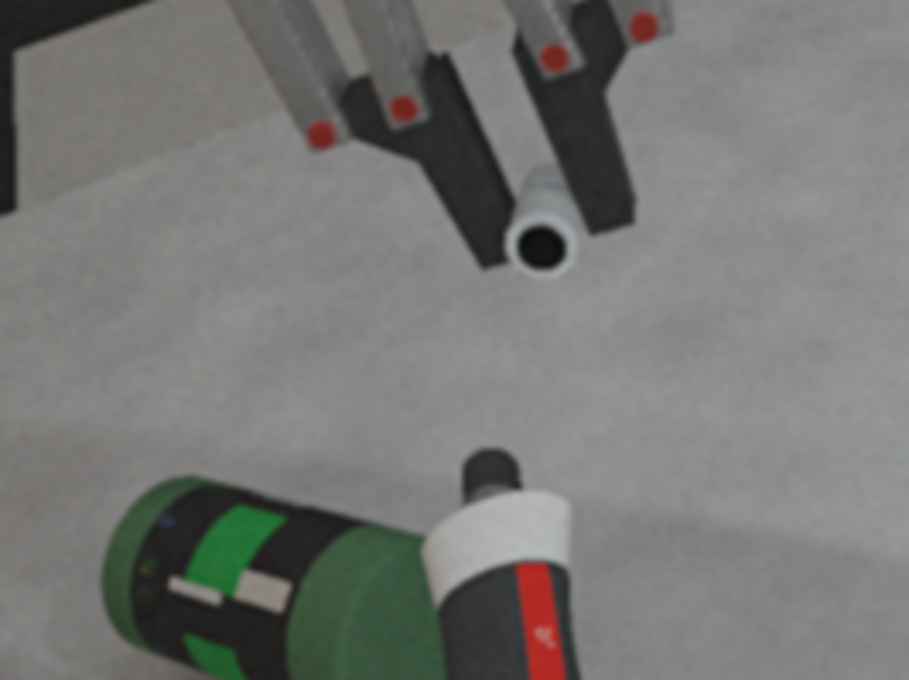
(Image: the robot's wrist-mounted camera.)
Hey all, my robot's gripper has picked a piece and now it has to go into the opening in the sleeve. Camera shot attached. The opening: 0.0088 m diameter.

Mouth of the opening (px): [541, 248]
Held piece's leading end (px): [490, 470]
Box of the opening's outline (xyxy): [515, 224, 568, 272]
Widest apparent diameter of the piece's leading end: 59 px
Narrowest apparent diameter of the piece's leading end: 49 px
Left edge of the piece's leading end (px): [461, 466]
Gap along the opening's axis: 65.6 mm
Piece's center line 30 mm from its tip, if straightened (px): [455, 616]
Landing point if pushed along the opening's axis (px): [542, 254]

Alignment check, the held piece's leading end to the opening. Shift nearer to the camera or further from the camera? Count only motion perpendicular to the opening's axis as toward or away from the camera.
Nearer

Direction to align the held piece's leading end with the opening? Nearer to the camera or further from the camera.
Nearer
